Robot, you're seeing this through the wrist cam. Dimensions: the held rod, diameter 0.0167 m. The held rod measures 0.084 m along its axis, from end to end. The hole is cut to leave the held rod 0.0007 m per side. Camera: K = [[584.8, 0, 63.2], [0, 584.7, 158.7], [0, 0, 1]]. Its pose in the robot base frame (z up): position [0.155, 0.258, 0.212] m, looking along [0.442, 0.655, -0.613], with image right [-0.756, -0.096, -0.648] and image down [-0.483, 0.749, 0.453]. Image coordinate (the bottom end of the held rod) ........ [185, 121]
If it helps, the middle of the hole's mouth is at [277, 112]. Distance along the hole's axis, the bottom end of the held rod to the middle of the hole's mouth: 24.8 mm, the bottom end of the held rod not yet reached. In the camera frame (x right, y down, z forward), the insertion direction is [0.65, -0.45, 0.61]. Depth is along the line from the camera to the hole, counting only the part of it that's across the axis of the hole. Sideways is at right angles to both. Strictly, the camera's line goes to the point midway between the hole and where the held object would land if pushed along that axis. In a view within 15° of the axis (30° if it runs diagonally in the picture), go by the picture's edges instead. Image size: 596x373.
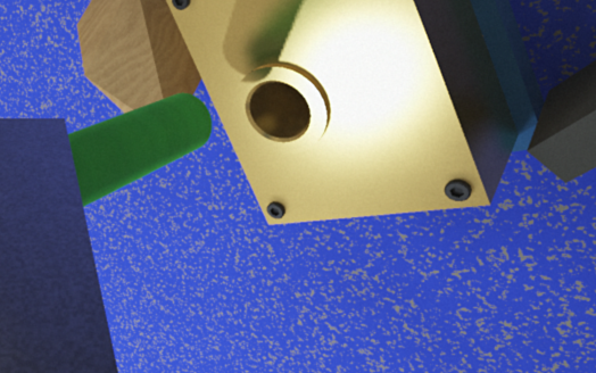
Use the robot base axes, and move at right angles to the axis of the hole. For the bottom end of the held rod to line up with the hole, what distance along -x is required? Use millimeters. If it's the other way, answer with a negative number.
+17

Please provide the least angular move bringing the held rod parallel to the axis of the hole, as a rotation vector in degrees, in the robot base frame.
[-10, -4, 0]

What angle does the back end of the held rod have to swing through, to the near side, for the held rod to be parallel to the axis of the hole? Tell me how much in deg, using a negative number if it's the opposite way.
-7

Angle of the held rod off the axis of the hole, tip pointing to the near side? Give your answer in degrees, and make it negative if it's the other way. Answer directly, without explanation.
-7

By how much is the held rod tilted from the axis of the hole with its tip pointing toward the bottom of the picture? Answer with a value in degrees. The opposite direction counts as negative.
+8

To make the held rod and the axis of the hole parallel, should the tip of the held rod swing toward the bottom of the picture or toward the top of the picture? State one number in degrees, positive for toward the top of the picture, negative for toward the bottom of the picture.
+8

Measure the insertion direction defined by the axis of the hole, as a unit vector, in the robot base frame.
[0.00, 0.00, -1.00]

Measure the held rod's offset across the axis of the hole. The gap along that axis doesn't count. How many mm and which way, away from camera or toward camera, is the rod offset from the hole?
7 mm away from the camera.

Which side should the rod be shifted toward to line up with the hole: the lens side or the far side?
the lens side

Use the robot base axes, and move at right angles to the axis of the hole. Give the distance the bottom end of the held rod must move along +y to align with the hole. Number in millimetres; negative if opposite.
0

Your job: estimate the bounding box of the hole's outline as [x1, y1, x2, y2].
[248, 83, 308, 139]

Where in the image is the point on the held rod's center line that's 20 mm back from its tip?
[144, 139]

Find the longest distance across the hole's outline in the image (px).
63

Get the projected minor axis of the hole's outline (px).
53

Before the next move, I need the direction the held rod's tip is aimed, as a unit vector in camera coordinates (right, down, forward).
[0.68, -0.28, 0.68]

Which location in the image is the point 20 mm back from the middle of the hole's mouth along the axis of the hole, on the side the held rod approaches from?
[246, 141]

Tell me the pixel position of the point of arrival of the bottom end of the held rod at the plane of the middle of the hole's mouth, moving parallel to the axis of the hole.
[227, 88]
